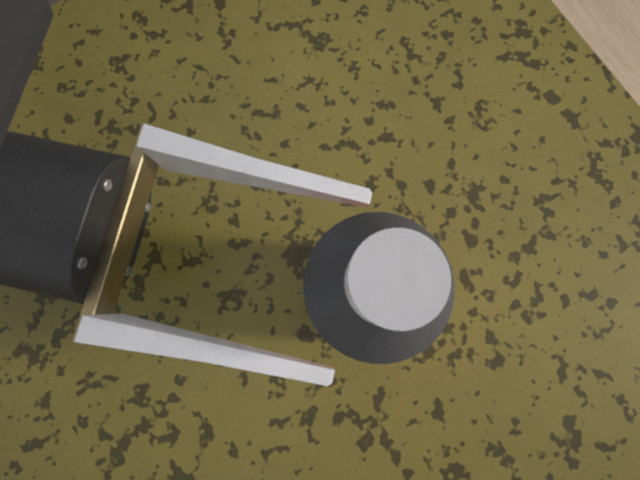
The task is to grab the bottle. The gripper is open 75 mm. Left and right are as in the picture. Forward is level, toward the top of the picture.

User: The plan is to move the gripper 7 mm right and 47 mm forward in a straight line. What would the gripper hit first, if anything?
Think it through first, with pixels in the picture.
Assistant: Path of the gripper's tip: (352, 284) to (365, 185)
Height above the table: 67 mm to 67 mm
After 12 mm, a finger hits the bottle at (337, 343).
Answer: The bottle
